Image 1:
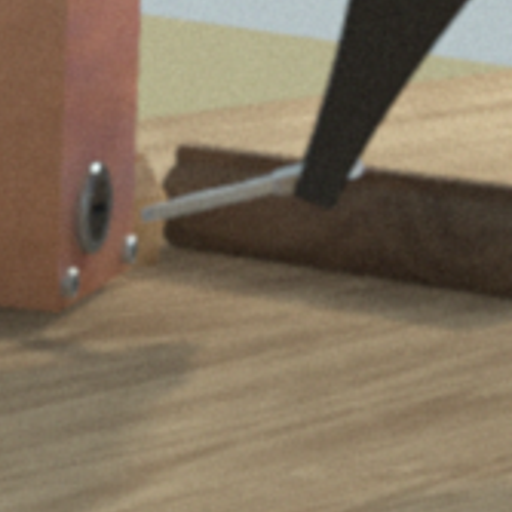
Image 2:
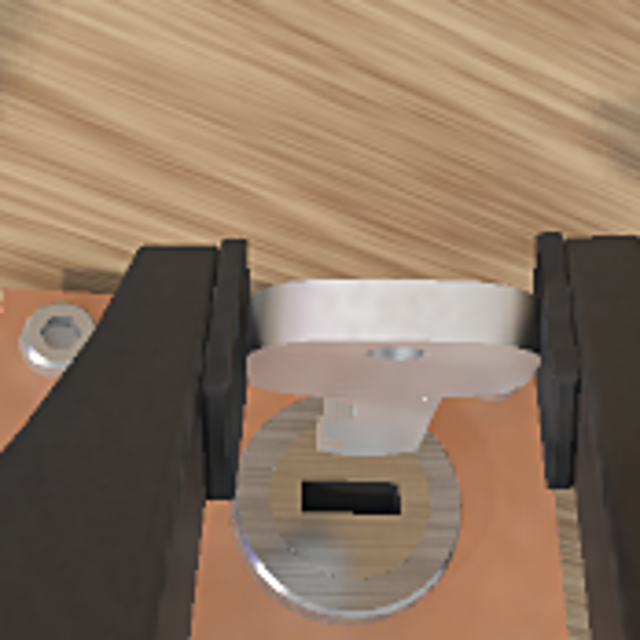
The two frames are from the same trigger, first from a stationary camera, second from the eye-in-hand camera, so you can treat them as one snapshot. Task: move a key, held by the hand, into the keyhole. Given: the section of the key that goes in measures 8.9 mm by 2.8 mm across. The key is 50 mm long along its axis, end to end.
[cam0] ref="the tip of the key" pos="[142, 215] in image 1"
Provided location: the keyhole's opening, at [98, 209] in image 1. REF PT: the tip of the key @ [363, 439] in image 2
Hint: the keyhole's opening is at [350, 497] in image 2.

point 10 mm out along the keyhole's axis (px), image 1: [141, 213]
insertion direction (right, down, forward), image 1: [-0.89, -0.08, 0.44]
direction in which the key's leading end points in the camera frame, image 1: [-0.92, 0.24, 0.32]
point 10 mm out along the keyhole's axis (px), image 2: [375, 446]
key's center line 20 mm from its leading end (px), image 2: [376, 397]
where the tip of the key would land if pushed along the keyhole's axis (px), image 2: [338, 491]
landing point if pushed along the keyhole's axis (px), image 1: [100, 210]

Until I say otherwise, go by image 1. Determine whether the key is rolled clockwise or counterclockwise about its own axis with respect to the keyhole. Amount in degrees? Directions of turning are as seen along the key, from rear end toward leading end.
1° clockwise

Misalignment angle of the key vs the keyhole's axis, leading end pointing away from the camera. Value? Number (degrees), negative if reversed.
-6

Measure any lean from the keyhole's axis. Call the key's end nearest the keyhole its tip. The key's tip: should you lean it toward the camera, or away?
away

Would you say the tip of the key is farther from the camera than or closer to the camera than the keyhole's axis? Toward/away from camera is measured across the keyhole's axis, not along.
farther

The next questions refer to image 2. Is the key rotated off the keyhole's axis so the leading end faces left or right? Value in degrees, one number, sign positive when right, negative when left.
1
